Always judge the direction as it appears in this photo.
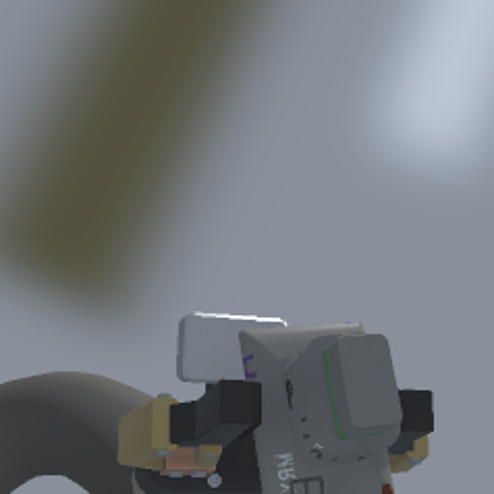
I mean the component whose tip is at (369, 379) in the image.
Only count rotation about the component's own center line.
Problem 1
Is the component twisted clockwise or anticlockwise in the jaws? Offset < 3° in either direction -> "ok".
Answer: anticlockwise

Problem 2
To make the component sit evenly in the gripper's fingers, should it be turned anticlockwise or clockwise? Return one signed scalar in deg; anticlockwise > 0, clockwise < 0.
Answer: -9
